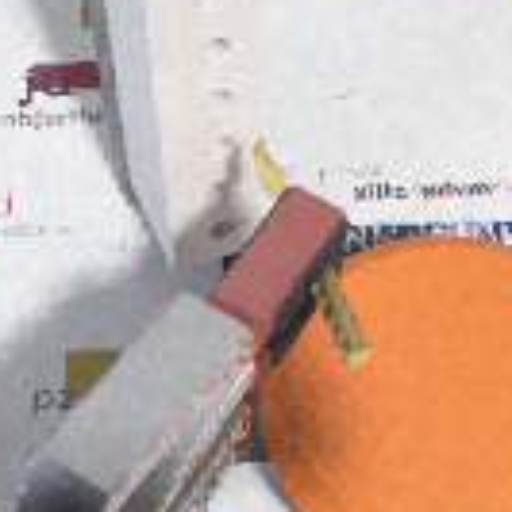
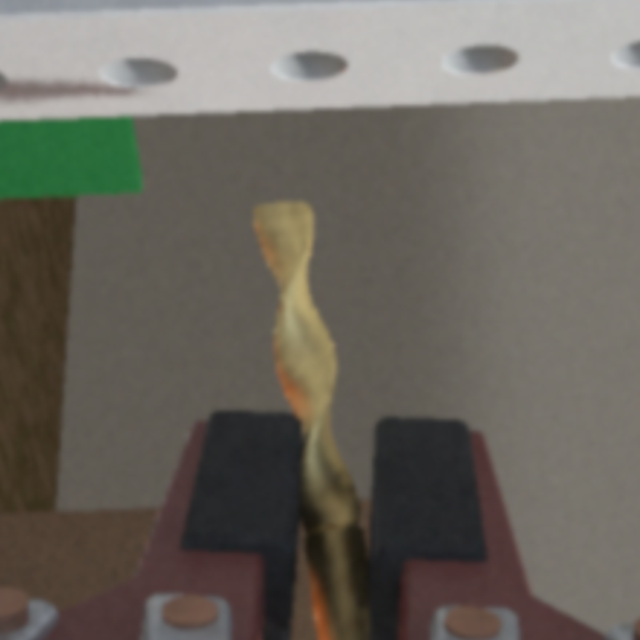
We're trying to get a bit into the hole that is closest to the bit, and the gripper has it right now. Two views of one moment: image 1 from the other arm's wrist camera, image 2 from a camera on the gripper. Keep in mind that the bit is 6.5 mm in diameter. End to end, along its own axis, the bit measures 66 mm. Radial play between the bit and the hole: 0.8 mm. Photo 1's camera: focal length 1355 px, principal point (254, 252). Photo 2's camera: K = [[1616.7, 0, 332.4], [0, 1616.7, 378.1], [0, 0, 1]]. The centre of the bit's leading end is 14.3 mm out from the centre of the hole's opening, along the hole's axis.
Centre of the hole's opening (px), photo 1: (216, 102)
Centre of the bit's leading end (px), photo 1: (258, 147)
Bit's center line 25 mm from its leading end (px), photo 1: (294, 221)
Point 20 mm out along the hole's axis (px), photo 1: (249, 162)
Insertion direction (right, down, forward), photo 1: [-0.40, -0.77, 0.50]
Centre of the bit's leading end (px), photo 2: (281, 207)
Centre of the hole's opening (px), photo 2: (309, 66)
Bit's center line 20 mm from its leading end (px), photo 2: (309, 379)
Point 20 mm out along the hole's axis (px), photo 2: (316, 243)
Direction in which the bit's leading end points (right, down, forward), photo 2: [-0.15, -0.95, 0.28]
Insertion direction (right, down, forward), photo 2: [-0.04, -0.98, 0.20]
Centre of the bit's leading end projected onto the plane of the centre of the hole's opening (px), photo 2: (277, 85)
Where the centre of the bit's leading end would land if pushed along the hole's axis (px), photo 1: (235, 106)
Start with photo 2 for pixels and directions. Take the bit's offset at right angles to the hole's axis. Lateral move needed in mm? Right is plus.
4 mm
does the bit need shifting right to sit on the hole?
yes
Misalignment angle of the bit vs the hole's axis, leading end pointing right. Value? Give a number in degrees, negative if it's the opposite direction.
-7
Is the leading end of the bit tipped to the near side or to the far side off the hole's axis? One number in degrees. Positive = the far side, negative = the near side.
5
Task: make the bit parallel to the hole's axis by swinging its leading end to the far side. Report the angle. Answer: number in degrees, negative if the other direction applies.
-5
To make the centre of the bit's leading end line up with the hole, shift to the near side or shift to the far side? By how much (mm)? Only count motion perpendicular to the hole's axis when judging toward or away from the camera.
Near side, 5 mm
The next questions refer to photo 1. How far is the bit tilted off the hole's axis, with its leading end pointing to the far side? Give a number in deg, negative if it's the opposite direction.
8
